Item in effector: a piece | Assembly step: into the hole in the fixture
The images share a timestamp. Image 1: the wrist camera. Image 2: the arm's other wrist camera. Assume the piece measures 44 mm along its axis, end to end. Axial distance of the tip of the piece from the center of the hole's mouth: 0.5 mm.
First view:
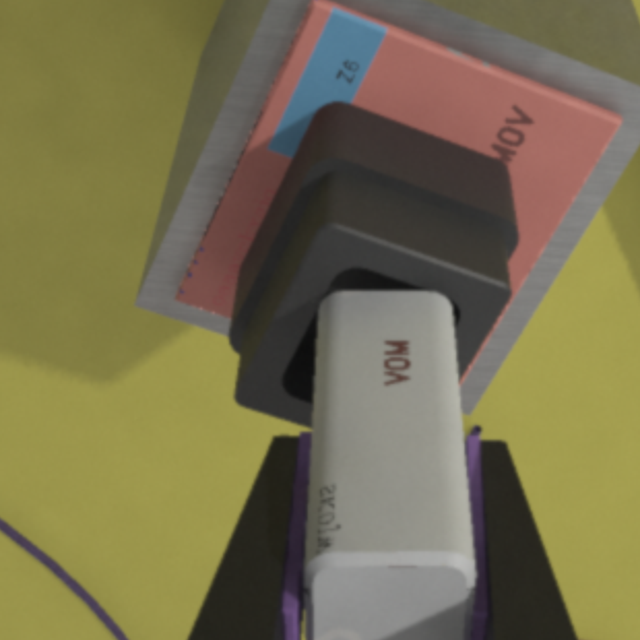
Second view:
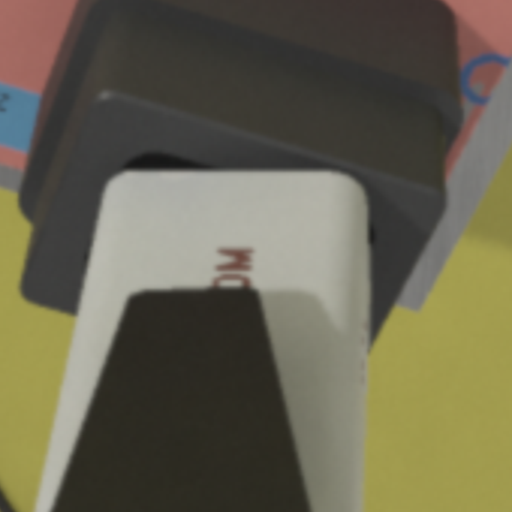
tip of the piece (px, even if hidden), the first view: (384,358)
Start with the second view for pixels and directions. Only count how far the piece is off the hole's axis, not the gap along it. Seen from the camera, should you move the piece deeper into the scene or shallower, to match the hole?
Deeper
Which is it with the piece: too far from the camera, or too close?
Too close to the camera, 2.1 mm.
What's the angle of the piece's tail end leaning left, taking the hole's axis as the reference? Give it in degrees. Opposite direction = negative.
2
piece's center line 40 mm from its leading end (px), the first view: (388,608)
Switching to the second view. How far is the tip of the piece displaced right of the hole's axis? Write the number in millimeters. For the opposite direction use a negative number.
0.9
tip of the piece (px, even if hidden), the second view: (239,238)
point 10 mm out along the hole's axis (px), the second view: (220,332)
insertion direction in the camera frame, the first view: [-0.02, -0.47, 0.88]
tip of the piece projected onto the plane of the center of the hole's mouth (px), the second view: (239,234)
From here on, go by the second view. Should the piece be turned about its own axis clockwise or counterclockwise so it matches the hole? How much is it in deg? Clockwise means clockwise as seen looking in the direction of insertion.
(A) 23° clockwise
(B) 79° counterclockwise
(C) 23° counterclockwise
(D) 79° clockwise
A
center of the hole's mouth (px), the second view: (227,251)
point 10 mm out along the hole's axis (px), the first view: (368,402)
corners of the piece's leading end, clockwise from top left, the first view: (326,292), (445,293), (439,420), (326,420)
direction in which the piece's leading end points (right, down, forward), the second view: [0.08, -0.49, 0.87]
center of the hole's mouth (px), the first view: (369,348)
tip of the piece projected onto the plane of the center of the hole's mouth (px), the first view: (384,355)
